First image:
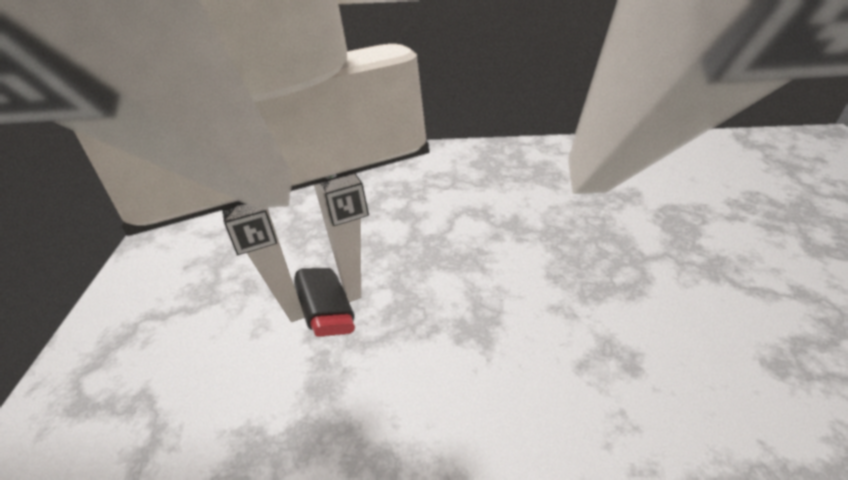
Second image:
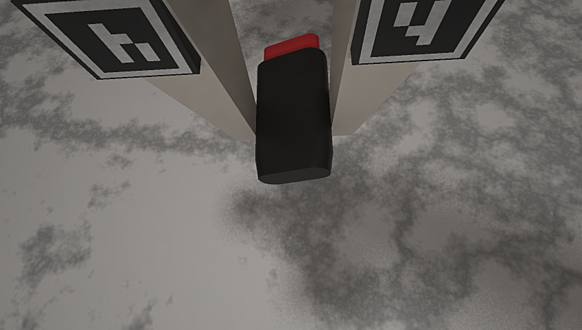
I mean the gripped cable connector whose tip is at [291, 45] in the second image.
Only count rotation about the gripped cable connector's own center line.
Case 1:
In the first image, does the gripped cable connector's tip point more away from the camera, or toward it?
toward
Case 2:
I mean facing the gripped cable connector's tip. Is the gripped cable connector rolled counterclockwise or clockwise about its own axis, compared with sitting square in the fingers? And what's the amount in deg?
clockwise, 20°
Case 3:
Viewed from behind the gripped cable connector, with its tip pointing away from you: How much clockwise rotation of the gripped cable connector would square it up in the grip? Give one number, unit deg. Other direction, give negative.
20
